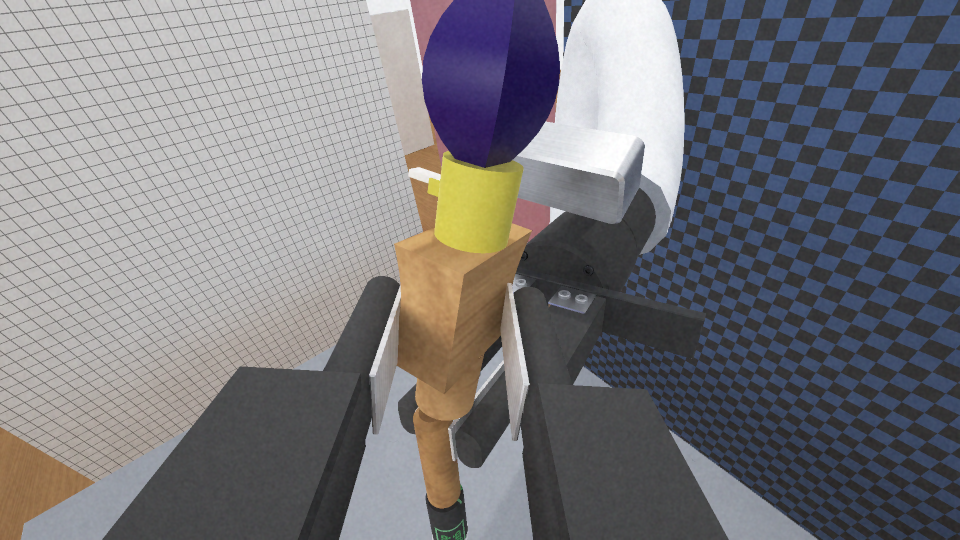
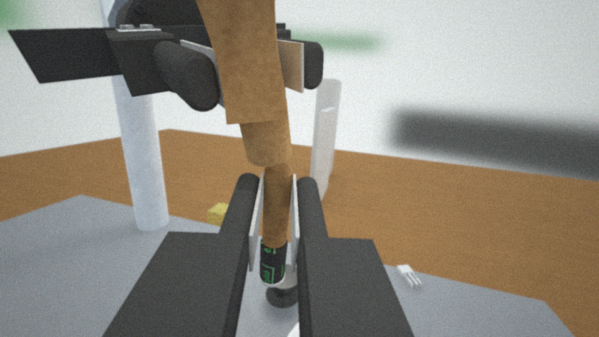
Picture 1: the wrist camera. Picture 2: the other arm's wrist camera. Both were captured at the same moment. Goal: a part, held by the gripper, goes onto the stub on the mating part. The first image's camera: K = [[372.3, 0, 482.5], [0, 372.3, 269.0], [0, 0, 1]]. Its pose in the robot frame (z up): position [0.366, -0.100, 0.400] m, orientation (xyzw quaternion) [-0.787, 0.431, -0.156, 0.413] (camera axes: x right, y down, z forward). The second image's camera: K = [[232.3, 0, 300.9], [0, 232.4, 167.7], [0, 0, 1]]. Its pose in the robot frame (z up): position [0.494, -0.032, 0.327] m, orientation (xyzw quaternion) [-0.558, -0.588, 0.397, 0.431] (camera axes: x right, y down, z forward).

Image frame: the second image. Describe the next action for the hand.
Swing the part's rear end 10° right and 6° to the far side, pivoting on its leading end. Move the part 4.1 mm right and 2.2 mm to the far side. Then slide it straight on.
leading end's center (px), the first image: [444, 396]
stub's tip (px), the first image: [431, 411]
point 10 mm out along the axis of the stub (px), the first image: [428, 387]
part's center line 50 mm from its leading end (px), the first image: [469, 248]
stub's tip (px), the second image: [279, 166]
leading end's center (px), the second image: [269, 154]
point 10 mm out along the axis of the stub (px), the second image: [280, 144]
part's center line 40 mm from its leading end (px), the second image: [250, 38]
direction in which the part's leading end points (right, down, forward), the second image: [0.06, 0.81, 0.58]
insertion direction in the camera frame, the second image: [-0.10, 0.87, 0.47]
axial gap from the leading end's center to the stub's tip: 6.3 mm
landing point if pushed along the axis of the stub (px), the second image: [269, 168]
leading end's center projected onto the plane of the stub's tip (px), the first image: [446, 411]
